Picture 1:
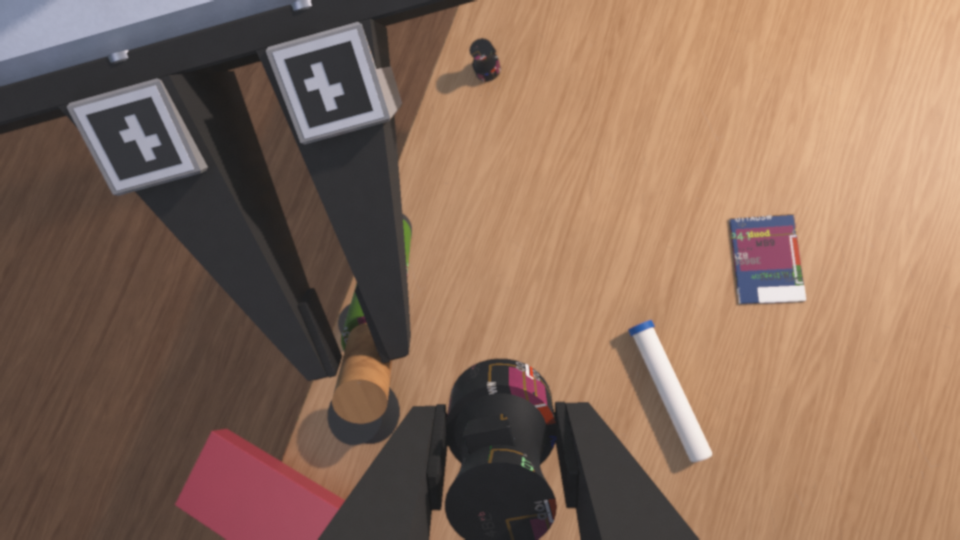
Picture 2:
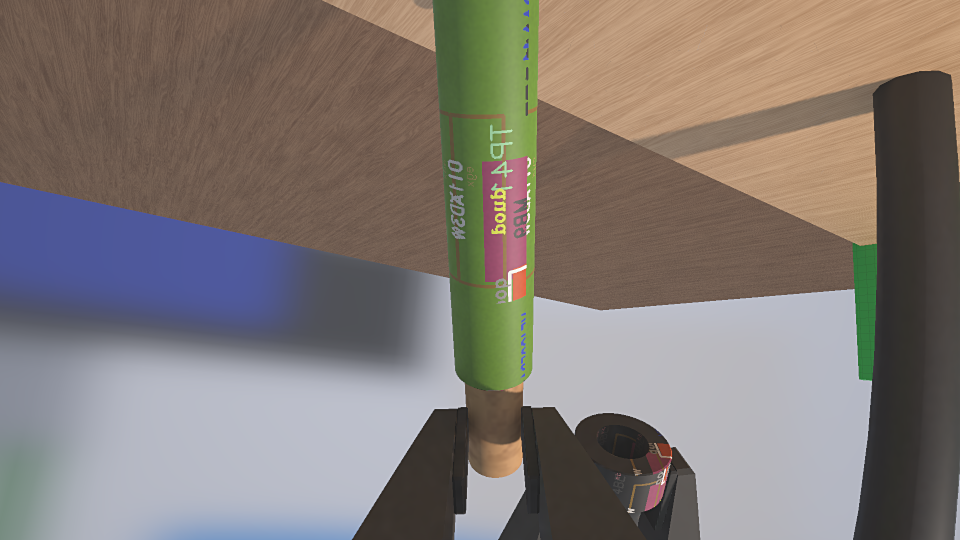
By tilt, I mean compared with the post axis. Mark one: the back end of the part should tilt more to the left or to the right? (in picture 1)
right

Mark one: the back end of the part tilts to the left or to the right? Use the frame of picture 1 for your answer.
left

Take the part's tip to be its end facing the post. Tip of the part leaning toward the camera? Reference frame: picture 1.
No

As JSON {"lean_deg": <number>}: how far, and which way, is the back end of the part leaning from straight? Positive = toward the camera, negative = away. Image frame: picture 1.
{"lean_deg": 4}

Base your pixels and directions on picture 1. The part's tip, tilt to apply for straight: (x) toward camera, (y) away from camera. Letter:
x

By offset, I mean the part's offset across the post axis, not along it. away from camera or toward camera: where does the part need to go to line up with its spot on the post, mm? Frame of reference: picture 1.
away from camera, 1.6 mm

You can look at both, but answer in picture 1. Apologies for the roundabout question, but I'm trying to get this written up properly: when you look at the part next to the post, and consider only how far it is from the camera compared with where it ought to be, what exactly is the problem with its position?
It's too close to the camera

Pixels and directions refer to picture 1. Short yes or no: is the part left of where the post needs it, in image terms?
No

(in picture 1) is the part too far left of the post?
no

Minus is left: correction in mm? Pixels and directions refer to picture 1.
-32.1 mm
